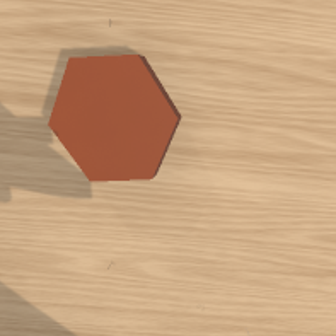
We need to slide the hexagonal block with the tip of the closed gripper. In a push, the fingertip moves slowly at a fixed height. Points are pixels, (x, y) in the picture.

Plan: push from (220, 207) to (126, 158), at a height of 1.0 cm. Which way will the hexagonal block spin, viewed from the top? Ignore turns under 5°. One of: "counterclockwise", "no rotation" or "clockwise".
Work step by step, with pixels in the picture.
In the picture, it goes mostly left.
The center of mass is at (116, 120).
The push's line passes below the center of mass.
Pushing left, below the center of mass, turns it clockwise.
Answer: clockwise
